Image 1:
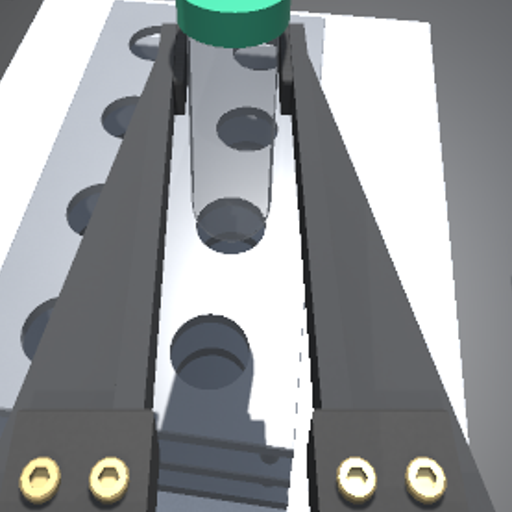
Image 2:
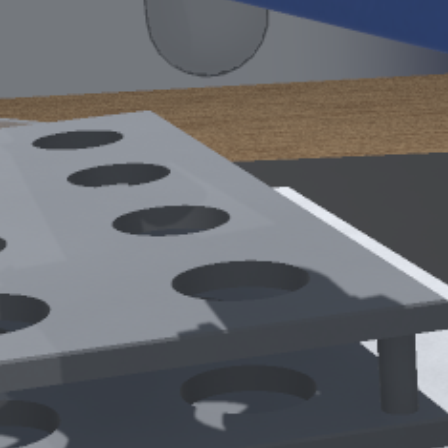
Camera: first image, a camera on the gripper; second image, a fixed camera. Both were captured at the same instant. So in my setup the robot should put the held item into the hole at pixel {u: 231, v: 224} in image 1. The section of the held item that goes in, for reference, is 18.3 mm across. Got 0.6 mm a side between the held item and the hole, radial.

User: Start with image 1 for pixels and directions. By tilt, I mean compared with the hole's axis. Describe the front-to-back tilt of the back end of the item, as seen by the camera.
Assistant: Leaning away from the camera

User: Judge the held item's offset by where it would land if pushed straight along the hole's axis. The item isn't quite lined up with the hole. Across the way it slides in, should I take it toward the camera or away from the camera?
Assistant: away

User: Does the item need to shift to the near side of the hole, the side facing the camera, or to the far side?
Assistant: far

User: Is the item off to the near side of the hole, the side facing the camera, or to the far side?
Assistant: near
